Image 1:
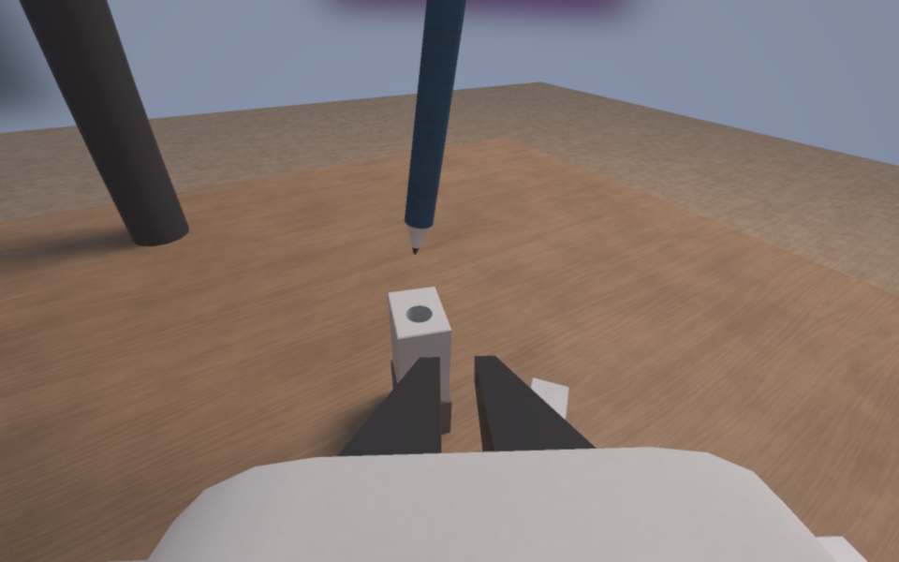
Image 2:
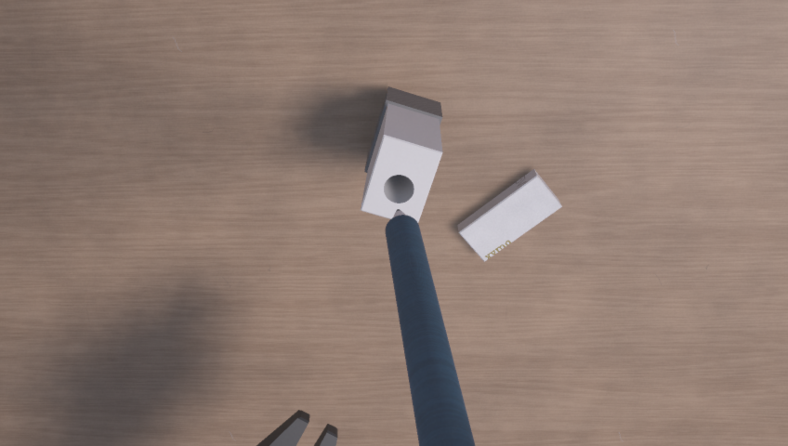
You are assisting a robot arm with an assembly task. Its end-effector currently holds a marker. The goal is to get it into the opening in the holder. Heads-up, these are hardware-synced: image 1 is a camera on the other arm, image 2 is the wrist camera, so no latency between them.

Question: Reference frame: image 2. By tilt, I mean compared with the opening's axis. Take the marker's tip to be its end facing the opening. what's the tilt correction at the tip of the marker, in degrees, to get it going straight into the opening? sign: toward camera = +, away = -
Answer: -3°
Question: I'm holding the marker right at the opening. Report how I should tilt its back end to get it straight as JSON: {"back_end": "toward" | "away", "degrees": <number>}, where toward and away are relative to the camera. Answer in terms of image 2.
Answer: {"back_end": "toward", "degrees": 3}
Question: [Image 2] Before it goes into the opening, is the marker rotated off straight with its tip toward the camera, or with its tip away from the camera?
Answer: It's rotated with its tip toward the camera.
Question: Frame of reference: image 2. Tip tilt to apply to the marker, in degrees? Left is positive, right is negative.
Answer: -7°
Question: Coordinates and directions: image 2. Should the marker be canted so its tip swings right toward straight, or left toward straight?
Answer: Right
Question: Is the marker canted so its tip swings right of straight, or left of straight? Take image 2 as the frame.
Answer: Left
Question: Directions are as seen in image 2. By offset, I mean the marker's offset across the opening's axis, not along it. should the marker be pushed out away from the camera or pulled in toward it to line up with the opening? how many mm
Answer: pushed out away from the camera, 4 mm
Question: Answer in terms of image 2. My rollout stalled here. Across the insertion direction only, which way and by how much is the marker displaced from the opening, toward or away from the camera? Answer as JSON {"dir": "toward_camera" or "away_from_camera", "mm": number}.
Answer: {"dir": "toward_camera", "mm": 4}
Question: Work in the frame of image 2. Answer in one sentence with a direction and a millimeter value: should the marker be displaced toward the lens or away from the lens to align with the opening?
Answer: It should be displaced 4 mm away from the lens.
